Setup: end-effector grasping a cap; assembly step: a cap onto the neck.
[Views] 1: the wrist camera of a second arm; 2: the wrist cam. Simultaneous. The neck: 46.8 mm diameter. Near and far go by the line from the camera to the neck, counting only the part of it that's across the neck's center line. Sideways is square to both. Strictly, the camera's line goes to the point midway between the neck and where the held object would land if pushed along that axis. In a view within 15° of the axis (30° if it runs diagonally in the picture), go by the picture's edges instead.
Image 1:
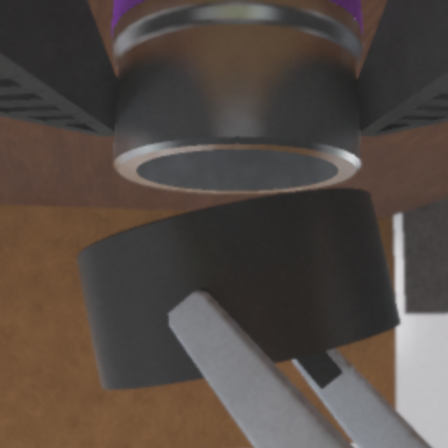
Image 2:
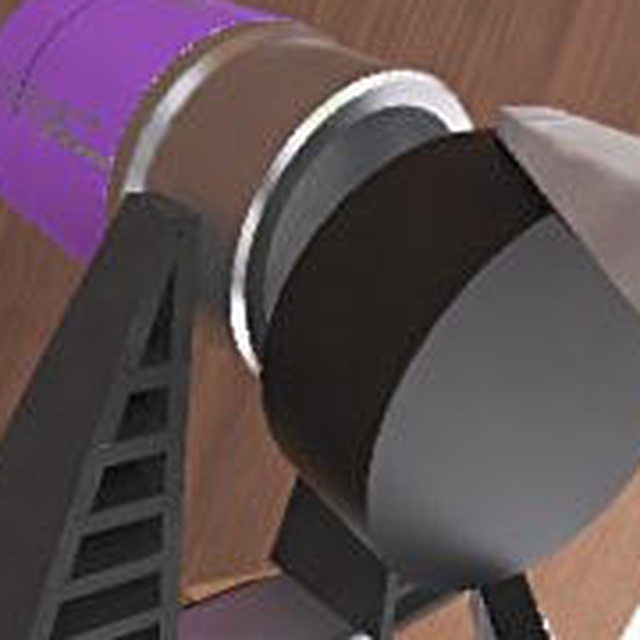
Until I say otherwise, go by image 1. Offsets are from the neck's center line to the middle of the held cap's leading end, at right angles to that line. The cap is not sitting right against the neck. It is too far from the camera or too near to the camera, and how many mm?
Too near to the camera, by 6.9 mm.

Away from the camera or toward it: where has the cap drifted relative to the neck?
Toward it

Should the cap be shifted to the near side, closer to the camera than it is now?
No

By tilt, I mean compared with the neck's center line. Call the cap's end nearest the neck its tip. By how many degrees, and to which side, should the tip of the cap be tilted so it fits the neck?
12° to the right

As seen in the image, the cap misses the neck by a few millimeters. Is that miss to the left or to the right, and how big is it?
To the left, 2.4 mm
